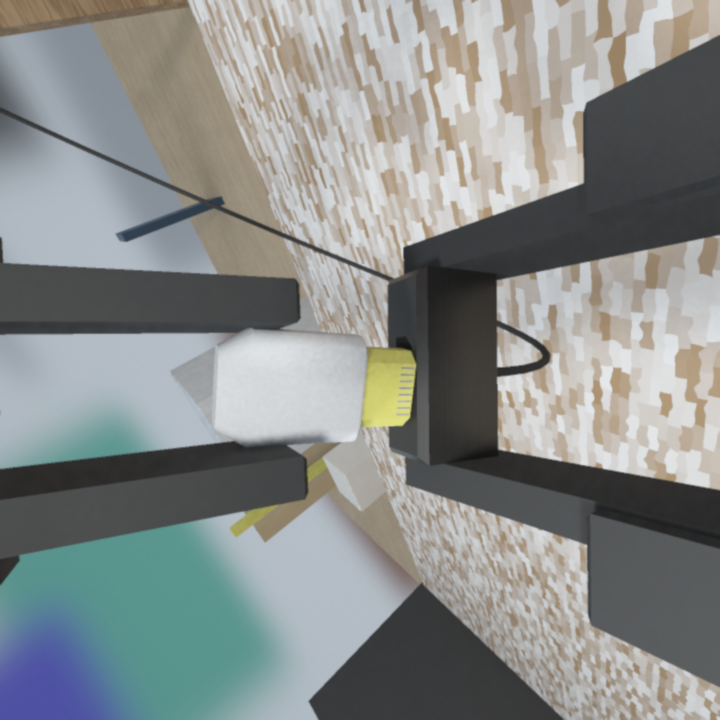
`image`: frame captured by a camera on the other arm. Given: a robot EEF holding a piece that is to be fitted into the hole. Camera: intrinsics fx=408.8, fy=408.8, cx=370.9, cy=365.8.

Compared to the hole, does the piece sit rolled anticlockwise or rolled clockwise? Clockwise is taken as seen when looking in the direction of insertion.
Clockwise
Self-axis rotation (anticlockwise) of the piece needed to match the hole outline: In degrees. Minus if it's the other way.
10
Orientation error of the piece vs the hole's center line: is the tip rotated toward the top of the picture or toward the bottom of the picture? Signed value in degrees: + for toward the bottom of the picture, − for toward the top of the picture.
2
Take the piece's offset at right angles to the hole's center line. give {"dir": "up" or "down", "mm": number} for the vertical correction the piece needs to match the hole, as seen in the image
{"dir": "up", "mm": 3}
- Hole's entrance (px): (404, 374)
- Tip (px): (405, 388)
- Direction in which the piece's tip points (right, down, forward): [0.90, 0.03, 0.44]
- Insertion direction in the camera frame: [0.90, -0.01, 0.44]
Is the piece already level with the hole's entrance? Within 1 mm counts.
Yes
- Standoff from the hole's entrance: 0 mm
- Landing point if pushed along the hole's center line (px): (407, 387)
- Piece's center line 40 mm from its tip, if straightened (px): (227, 394)
